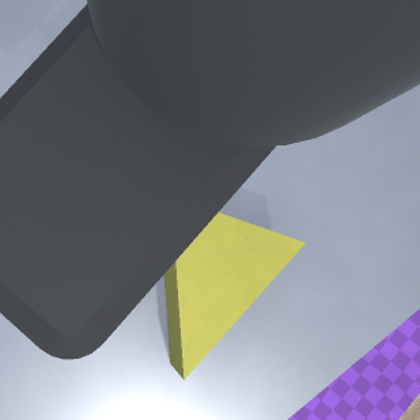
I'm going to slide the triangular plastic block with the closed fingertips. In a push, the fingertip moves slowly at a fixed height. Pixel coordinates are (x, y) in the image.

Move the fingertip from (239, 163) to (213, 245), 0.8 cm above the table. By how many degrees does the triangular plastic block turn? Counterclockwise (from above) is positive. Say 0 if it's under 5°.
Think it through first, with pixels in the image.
In the image, it goes mostly down.
The center of mass is at (210, 271). Projected to the push's height, it's at (205, 271).
The push's line passes through the center of mass.
Pushing down, through the center of mass, slides it with almost no turn.
Answer: 0
